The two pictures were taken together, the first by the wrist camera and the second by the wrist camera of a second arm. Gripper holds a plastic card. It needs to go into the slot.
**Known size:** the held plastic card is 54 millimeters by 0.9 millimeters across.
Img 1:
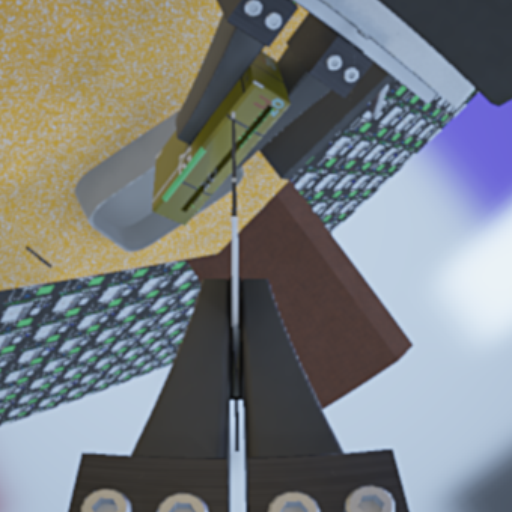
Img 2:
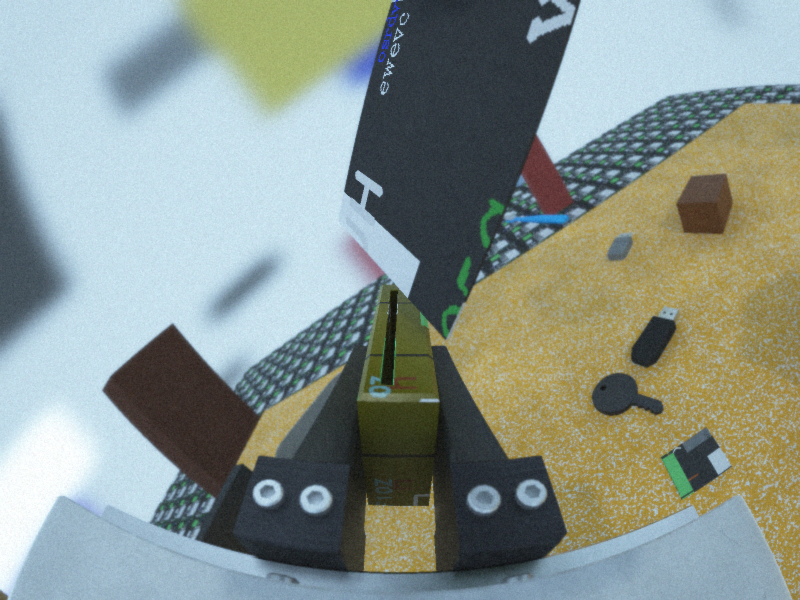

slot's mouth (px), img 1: [223, 162]
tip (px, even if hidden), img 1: [234, 191]
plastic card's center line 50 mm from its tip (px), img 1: [234, 262]
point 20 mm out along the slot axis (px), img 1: [227, 198]
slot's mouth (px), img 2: [391, 323]
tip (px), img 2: [381, 268]
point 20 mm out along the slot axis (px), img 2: [391, 251]
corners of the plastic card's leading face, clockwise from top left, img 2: [339, 223], [342, 223], [444, 335], [441, 336]
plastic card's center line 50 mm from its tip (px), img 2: [439, 64]
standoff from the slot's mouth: 16.0 mm
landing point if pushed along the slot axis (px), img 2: [382, 325]
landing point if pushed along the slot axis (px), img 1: [230, 163]

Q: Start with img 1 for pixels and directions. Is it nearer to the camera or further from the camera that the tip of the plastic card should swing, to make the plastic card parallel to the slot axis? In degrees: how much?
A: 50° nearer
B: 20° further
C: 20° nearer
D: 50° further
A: C

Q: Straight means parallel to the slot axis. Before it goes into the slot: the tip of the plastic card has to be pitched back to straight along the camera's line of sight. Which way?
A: Toward the lens

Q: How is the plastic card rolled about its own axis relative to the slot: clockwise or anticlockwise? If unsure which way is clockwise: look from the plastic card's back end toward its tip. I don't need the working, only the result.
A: anticlockwise

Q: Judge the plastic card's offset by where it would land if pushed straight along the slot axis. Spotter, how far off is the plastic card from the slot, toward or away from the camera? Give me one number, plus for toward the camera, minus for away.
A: -0.6 mm

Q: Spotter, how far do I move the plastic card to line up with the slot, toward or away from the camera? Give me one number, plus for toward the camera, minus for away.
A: +0.6 mm

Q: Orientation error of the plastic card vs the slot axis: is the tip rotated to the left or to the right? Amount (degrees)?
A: right, 2°

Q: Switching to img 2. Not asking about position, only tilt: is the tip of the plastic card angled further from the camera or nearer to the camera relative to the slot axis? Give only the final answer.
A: further
